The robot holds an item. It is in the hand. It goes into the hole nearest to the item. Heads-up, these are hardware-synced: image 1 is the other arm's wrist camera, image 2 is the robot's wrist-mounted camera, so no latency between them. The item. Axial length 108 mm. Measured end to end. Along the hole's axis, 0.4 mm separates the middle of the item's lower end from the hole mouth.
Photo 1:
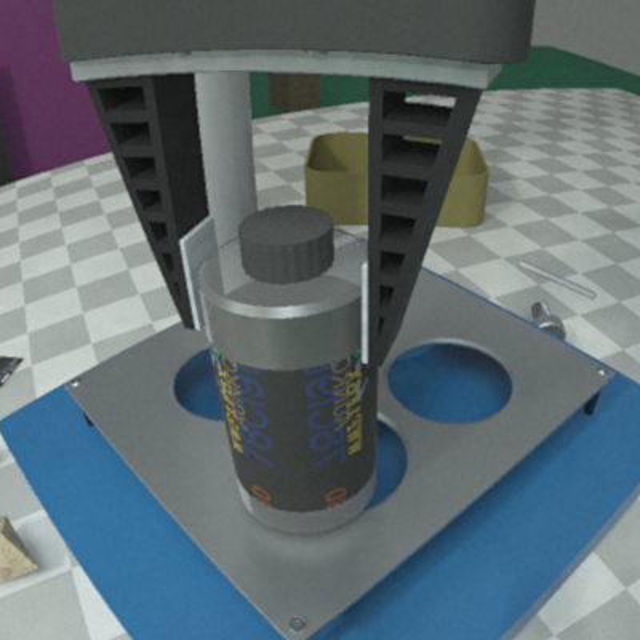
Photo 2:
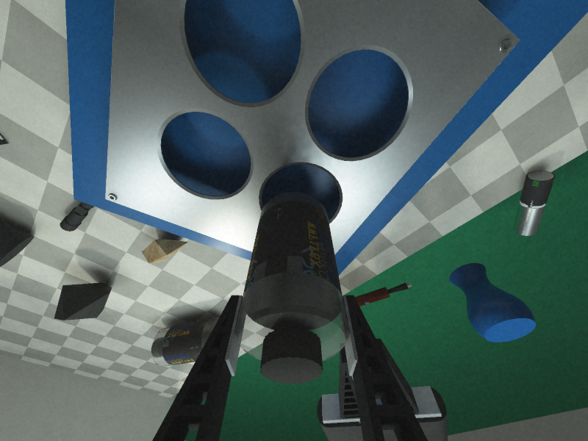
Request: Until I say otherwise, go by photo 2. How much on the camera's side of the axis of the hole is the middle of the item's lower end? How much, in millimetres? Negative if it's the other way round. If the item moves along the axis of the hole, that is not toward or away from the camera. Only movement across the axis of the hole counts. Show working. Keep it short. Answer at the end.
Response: Photo 2: leading end at (294, 219), hole at (300, 201)
Photo 1: leading end at (307, 481), hole at (334, 455)
Let g be the gap along the axis, d the offset away from photo 2's camera, and s the offset to the right in photo 2
s ≈ -5.2 mm
In photo 2 it looks 14.1 mm out along the axis: 0.53 g + 0.85 d + 0.02 s = 14.1
In photo 1 it looks -9.4 mm out along the axis: 0.68 g - 0.67 d - 0.28 s = -9.4
Solving: g = 0.3 mm, d = 16.5 mm
Answer: -16.5
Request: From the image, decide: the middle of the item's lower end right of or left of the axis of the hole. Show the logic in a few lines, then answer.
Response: Leading end at (294, 219), hole at (300, 201)
Gap along the axis ≈ 0.4 mm
Pushed straight in, it lands at (294, 219)
Its miss has a component of 6.7 px left
Scale that way ≈ 1.3 px/mm
Offset = 6.7 / 1.3 = 5.2 mm
Answer: left
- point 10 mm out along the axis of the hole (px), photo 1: (334, 438)
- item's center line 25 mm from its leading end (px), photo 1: (303, 435)
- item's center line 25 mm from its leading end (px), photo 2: (293, 240)
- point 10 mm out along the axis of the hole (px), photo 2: (300, 209)
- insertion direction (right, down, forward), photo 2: [0.00, -0.59, 0.81]
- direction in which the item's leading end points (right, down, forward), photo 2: [0.00, -0.59, 0.81]
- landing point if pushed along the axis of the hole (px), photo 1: (307, 482)
